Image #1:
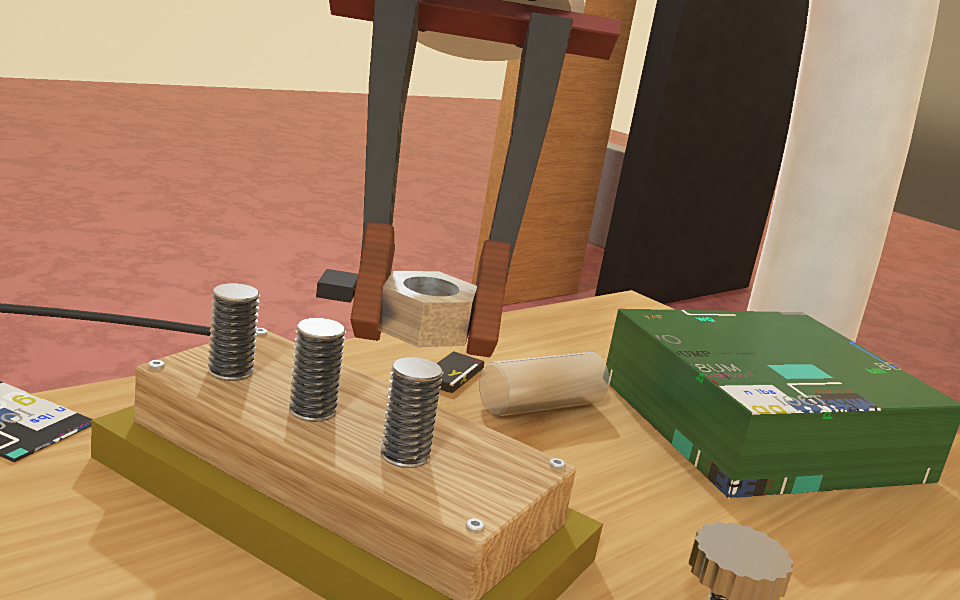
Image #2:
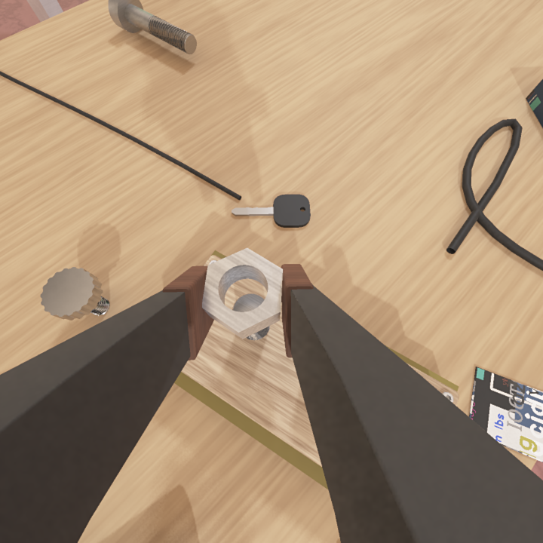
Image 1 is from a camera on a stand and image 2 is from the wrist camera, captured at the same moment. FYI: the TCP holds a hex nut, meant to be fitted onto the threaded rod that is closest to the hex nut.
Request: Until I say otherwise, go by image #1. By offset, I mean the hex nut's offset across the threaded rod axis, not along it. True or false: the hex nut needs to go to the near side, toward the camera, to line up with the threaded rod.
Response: False
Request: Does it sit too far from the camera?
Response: No.
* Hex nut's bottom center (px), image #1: [425, 329]
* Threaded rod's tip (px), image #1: [417, 367]
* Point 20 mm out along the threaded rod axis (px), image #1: [426, 305]
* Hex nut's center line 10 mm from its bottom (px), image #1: [429, 297]
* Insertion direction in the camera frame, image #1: [-0.15, 0.93, 0.33]
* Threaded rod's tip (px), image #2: [250, 310]
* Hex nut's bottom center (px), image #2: [246, 299]
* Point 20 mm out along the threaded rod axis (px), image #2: [246, 296]
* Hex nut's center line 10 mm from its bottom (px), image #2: [244, 291]
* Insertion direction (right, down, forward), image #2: [0.00, 0.37, 0.93]
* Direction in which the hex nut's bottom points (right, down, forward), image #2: [0.00, 0.37, 0.93]
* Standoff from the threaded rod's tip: 12.9 mm
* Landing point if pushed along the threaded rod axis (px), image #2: [249, 308]
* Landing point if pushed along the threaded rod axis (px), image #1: [419, 369]
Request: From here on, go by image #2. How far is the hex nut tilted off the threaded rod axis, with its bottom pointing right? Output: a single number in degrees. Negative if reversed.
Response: 0
